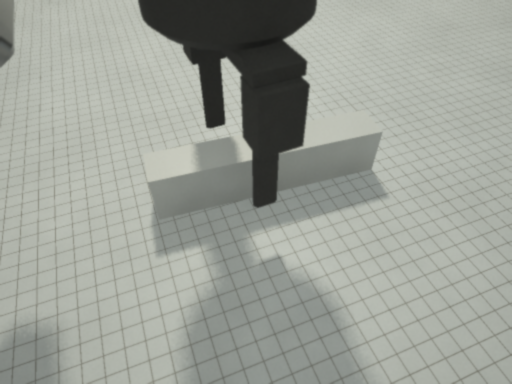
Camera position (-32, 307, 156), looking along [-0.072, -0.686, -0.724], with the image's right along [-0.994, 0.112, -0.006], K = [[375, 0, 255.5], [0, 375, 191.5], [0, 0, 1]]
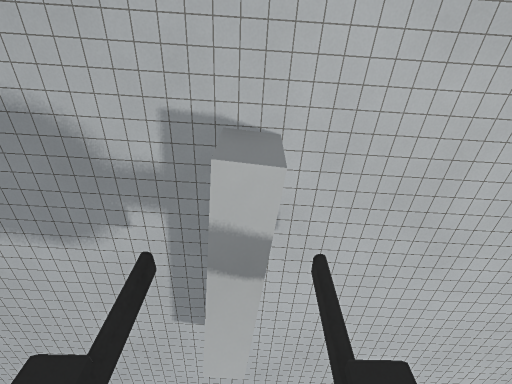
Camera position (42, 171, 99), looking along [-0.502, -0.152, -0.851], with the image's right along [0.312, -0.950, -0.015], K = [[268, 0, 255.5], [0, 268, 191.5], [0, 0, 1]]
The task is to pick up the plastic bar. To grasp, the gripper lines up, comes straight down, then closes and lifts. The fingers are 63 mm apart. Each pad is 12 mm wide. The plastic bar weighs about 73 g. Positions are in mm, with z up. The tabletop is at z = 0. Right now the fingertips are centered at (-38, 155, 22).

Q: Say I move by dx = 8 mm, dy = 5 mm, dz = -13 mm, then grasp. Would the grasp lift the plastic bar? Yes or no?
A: Yes

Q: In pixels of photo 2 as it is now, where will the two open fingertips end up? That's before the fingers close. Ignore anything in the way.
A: (155, 223) and (304, 225)

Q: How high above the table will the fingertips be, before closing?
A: 9 mm

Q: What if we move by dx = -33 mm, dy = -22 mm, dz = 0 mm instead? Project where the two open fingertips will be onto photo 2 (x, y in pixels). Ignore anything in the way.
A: (193, 319) and (326, 321)

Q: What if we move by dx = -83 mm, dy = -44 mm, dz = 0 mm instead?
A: (214, 375) and (322, 377)

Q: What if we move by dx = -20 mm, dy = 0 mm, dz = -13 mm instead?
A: (159, 269) and (289, 271)

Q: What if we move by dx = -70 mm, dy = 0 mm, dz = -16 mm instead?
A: (149, 322) and (257, 323)
